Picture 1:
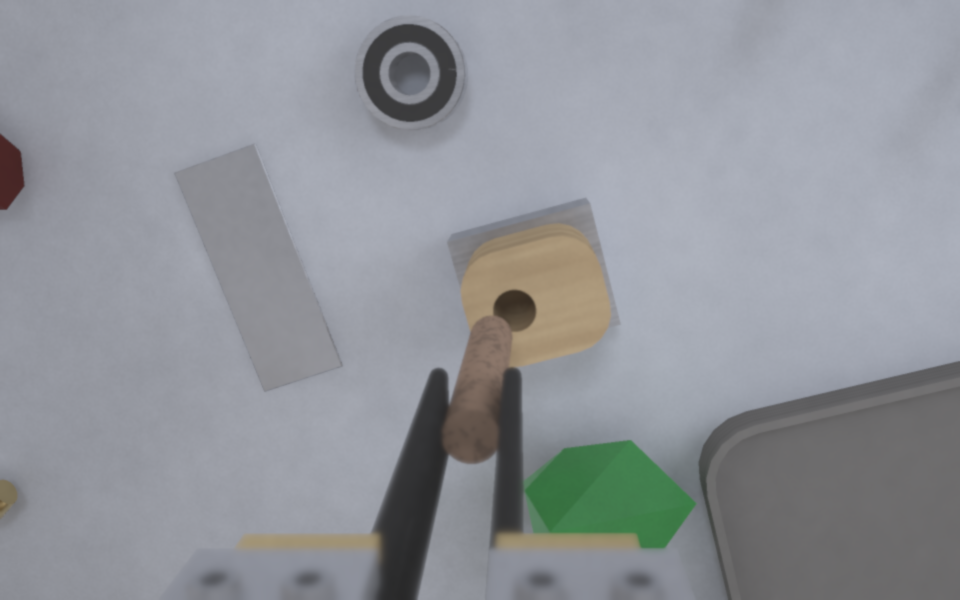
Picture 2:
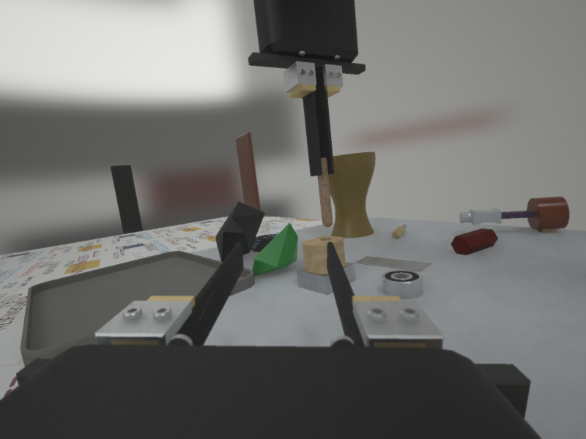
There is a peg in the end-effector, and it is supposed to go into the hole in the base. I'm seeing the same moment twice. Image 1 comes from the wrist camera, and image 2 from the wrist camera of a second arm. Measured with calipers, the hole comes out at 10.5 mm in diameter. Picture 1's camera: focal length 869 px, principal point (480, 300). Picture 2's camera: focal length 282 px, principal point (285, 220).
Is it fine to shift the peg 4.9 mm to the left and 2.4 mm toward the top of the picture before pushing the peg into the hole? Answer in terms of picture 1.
Not yet. That move goes the wrong way. Swing the peg's back end 2° toward the top of the picture, pivoting on its leading end. Move the peg 4.9 mm to the right and 2.4 mm toward the top of the picture. Then slide it straight in.
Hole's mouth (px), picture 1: (514, 310)
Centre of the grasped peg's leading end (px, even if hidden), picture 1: (492, 330)
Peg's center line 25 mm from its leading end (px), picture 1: (485, 365)
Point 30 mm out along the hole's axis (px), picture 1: (513, 343)
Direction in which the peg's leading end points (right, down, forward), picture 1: [0.07, -0.25, 0.97]
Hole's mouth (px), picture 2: (326, 239)
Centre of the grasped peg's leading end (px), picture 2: (328, 226)
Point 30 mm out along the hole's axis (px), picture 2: (322, 205)
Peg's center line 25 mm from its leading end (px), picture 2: (325, 199)
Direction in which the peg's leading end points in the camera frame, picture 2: [0.11, 0.99, 0.09]
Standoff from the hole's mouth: 10.1 mm
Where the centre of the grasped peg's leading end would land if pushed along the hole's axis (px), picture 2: (329, 237)
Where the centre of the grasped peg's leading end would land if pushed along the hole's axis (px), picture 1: (493, 320)
